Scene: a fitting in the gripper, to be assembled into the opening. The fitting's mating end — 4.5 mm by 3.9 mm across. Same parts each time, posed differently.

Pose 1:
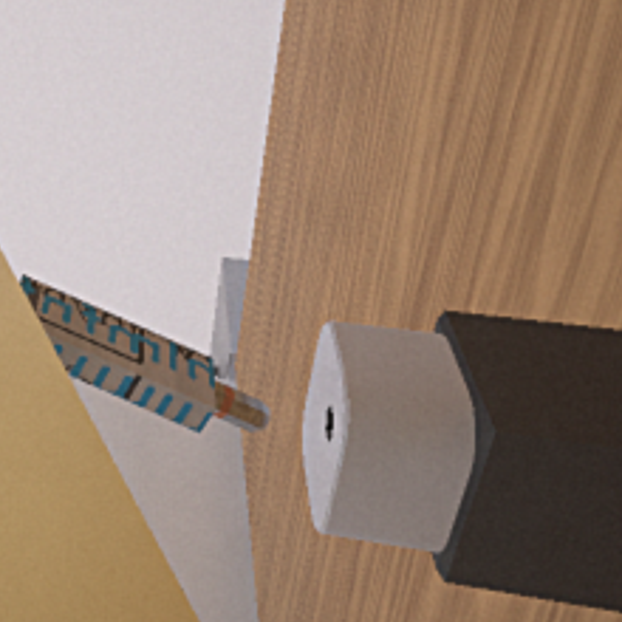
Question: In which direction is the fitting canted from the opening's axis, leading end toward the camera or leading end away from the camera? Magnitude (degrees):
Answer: Away, 14.1°

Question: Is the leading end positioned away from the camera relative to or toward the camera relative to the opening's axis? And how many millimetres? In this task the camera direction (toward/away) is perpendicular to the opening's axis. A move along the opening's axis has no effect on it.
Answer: Toward, 1.0 mm

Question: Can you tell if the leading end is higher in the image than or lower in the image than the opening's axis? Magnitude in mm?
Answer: Lower, 0.8 mm

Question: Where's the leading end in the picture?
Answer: [265, 420]

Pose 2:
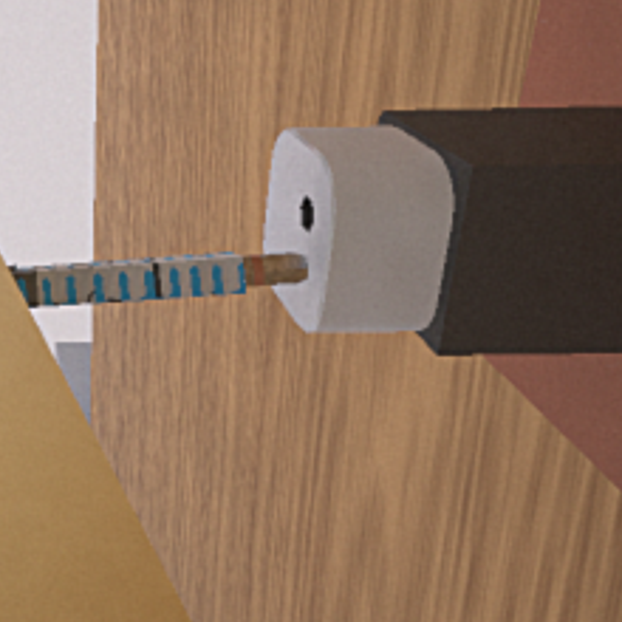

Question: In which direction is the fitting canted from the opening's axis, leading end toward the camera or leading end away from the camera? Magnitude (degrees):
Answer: Toward, 8.4°

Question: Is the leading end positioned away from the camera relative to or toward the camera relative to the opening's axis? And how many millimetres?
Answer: Toward, 2.5 mm

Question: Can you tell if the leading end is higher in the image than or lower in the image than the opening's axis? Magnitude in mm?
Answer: Lower, 6.9 mm

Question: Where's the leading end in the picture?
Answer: [305, 266]

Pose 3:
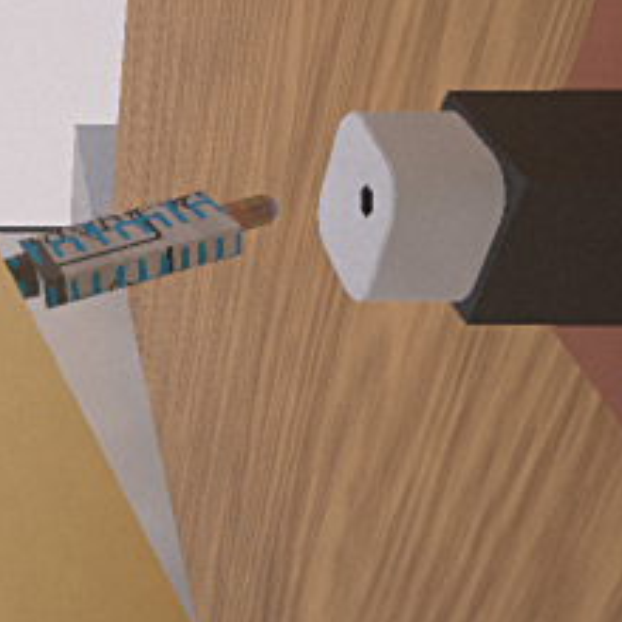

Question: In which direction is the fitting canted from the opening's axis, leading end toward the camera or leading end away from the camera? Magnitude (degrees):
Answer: Away, 11.5°

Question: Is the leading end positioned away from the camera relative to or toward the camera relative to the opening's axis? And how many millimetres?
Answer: Toward, 1.0 mm

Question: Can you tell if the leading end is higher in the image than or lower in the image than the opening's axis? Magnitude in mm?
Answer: Lower, 0.9 mm

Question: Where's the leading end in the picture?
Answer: [273, 206]

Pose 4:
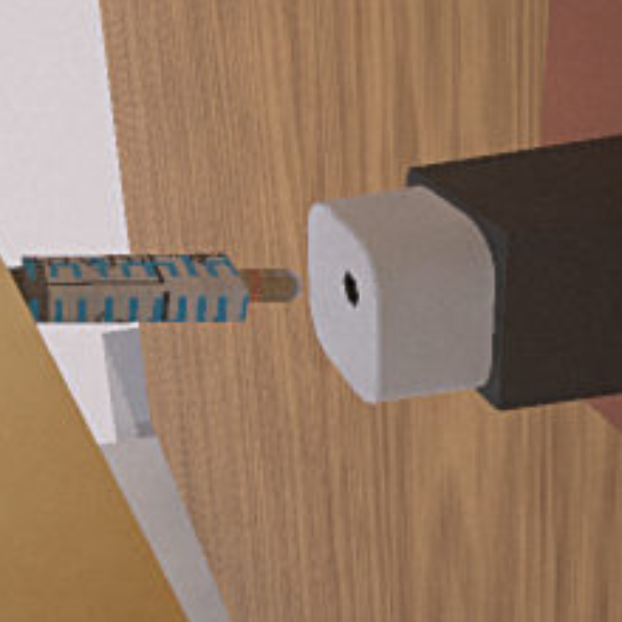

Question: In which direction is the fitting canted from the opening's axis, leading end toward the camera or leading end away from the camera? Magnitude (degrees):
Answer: Away, 2.9°

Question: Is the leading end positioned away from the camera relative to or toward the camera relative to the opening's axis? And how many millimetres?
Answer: Toward, 0.5 mm

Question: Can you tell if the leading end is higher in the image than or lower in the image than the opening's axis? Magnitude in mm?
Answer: Higher, 1.6 mm

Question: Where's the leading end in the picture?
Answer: [298, 285]

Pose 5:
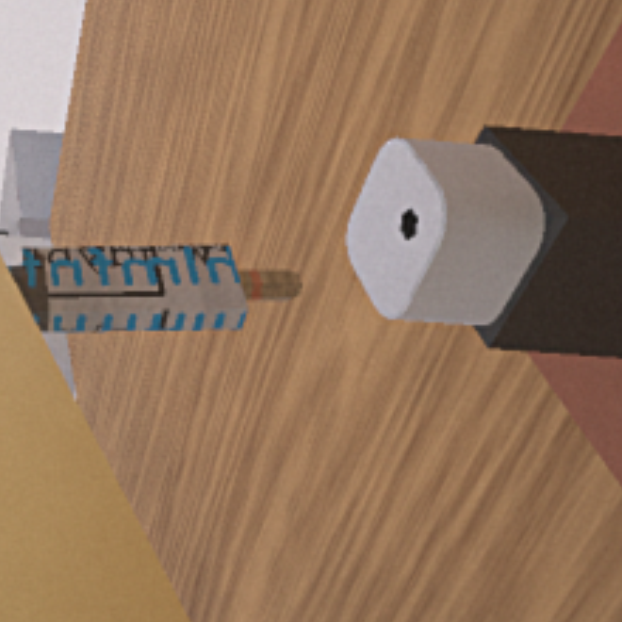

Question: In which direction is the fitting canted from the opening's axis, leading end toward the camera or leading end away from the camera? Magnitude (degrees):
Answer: Toward, 3.7°

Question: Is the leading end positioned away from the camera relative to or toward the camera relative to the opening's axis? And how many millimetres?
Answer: Toward, 12.5 mm

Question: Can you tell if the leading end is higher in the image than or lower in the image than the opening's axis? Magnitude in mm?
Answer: Lower, 9.9 mm

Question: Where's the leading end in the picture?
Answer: [298, 285]

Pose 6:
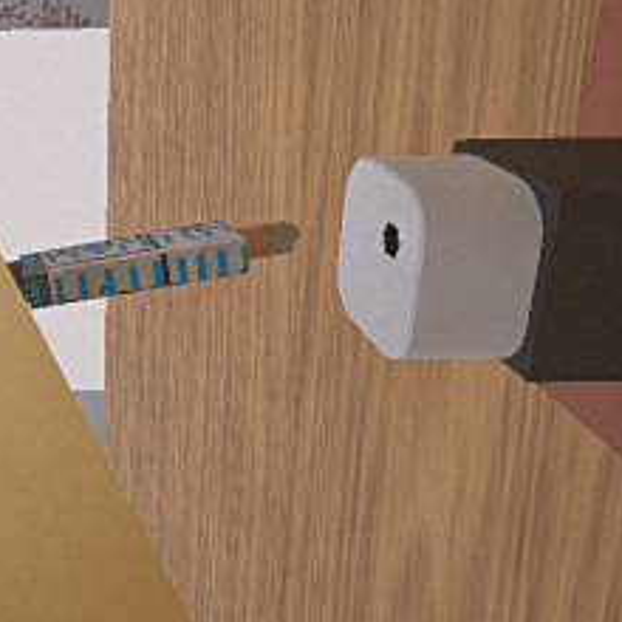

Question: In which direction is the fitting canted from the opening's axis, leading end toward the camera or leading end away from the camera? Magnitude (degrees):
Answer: Toward, 1.6°

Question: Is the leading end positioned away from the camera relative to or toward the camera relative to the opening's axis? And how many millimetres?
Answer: Away, 1.3 mm

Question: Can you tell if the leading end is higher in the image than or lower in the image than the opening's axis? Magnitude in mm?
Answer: Higher, 0.9 mm

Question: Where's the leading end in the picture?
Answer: [296, 234]

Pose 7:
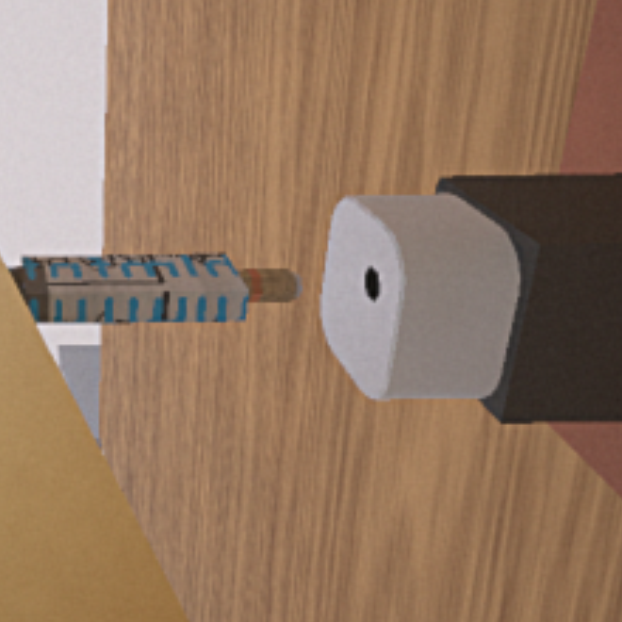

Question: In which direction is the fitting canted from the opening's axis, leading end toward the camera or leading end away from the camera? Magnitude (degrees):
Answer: 0.0°

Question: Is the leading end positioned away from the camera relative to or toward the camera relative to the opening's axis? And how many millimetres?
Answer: 0.0 mm

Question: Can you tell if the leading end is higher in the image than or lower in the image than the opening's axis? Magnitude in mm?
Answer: 0.0 mm

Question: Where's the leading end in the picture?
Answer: [298, 285]

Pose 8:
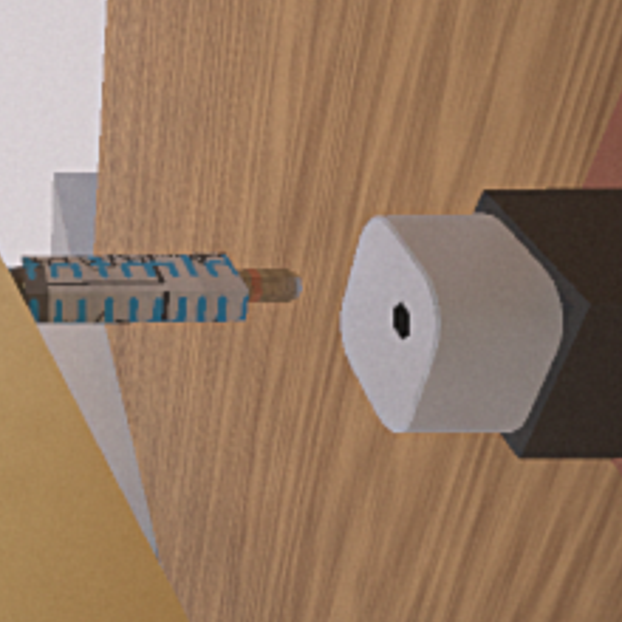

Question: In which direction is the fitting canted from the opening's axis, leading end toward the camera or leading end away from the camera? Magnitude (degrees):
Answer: 0.0°

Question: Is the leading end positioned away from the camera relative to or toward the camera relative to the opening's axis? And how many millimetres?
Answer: Away, 5.8 mm

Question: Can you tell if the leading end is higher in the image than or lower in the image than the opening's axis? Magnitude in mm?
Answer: Higher, 4.9 mm

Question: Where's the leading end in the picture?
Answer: [298, 285]
